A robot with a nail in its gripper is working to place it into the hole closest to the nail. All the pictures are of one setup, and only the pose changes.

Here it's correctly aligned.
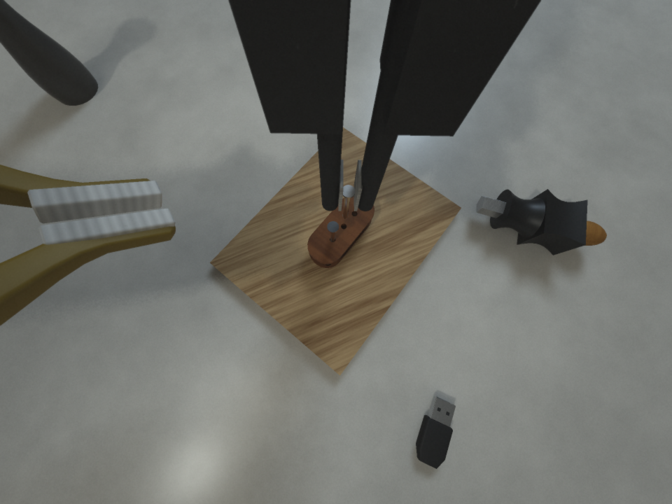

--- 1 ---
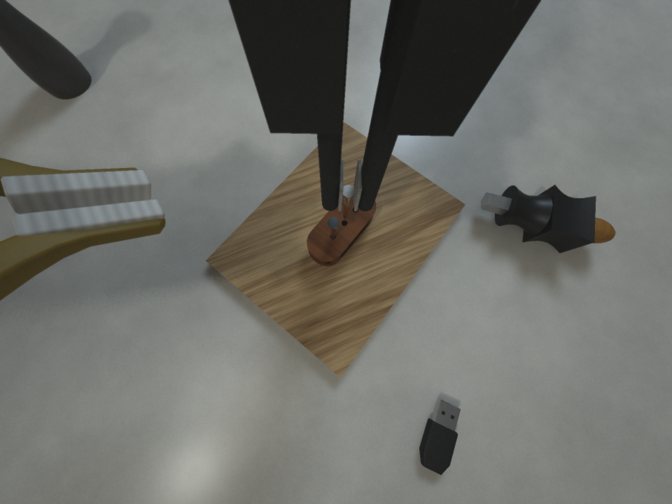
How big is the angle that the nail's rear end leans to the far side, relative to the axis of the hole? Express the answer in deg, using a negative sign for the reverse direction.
0
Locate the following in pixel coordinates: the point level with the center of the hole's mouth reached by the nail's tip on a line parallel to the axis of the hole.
[344, 222]
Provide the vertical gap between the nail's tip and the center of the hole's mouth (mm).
6.6
